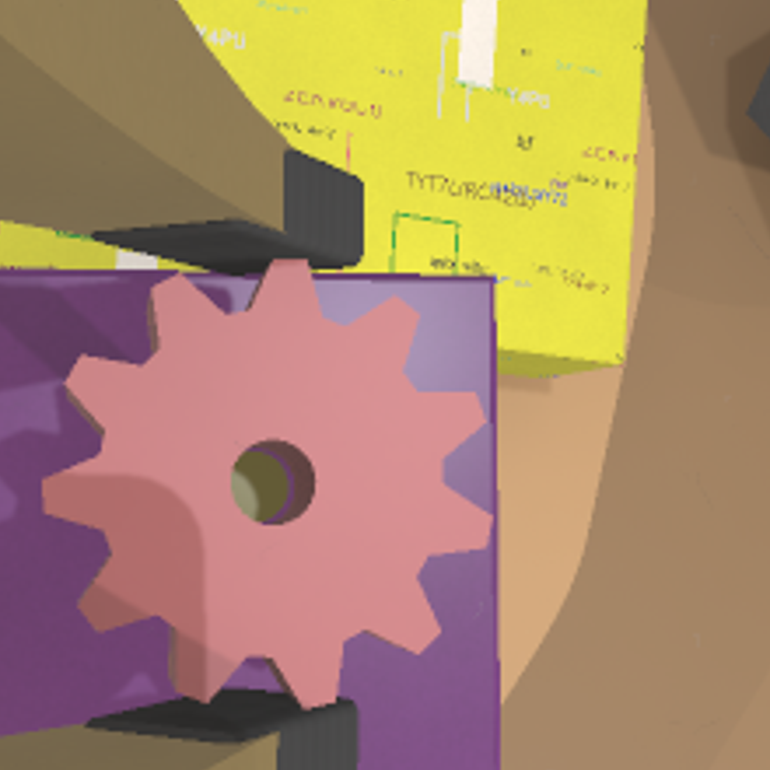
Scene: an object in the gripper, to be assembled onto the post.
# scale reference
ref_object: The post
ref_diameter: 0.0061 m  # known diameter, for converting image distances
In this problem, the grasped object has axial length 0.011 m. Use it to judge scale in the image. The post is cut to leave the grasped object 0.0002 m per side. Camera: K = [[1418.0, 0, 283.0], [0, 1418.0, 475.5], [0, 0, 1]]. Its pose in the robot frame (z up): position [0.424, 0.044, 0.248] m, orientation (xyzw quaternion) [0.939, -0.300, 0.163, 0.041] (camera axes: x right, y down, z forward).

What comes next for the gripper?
It's lined up and straight, so slide it straight on.

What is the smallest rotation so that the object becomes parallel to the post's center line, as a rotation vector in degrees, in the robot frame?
[1, -1, 0]

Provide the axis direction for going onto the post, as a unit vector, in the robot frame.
[0.17, -0.12, -0.98]

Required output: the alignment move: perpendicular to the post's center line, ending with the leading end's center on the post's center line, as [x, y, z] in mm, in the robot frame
[0.0, 0.0, 0.0]

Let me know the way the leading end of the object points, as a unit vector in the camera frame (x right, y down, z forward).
[-0.13, 0.04, 0.99]

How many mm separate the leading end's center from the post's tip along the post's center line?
Hard to tell from nearly end-on: about 0 to 13 mm. A side view would help.

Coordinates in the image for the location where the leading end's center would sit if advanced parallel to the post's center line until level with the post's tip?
(252, 487)

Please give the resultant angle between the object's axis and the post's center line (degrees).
1
